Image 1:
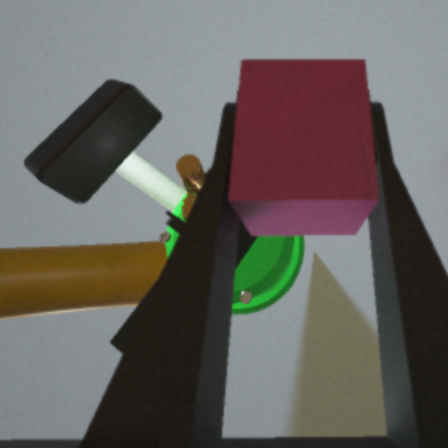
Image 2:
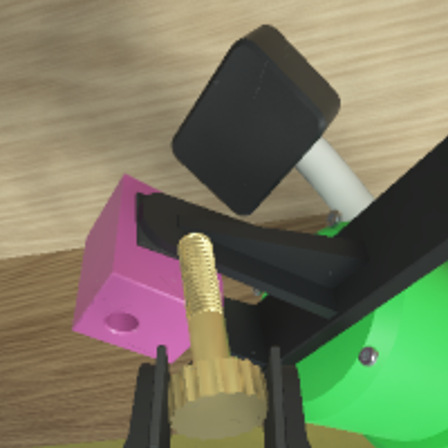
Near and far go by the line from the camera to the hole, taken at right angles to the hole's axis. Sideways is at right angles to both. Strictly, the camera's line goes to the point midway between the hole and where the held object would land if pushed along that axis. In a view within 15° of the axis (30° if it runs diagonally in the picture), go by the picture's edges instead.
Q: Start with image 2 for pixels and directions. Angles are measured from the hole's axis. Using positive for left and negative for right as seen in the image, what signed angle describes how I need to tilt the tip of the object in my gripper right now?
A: -7°
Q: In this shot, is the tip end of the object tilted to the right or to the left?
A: It's tilted to the left.
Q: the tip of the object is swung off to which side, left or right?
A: left
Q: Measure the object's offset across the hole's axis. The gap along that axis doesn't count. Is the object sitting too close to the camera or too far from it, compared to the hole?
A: Too close
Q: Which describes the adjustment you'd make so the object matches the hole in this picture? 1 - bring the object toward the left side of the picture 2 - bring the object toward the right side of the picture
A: 1
